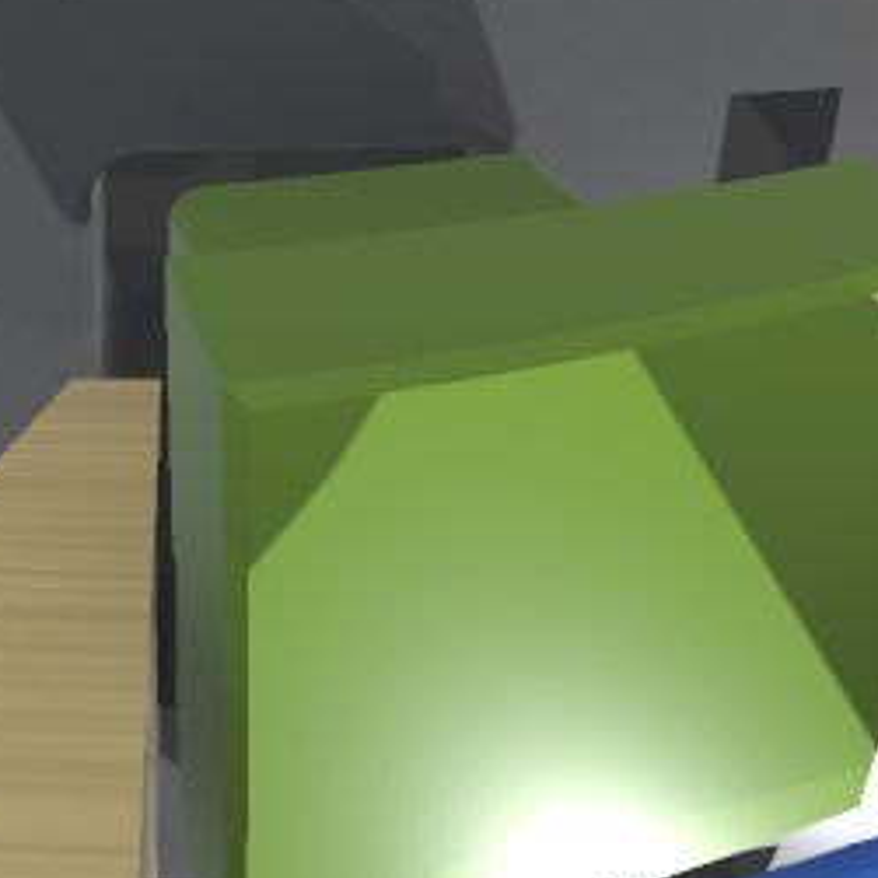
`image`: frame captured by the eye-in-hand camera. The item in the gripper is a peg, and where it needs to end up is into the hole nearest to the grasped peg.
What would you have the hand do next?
Tilt the peg's tail end 12.0 deg left and 6.1 deg to the far side, pivoting on its tip. Shift the peg 4.6 mm left and 2.5 mm to the far side. Then slide it straight in.
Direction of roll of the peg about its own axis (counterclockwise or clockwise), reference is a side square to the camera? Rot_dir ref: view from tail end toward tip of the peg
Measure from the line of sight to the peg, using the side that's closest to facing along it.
clockwise
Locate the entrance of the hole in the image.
(300, 291)
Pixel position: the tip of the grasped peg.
(355, 293)
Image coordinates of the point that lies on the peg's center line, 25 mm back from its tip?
(462, 444)
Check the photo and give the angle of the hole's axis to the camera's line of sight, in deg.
34.9 deg
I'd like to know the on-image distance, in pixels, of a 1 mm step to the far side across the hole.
9.1
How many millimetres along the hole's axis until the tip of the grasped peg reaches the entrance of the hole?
5.3 mm
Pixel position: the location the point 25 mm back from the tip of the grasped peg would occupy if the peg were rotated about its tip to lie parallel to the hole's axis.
(394, 490)
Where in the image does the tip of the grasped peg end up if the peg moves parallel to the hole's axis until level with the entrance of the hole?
(348, 259)
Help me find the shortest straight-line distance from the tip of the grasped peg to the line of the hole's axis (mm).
5.2 mm
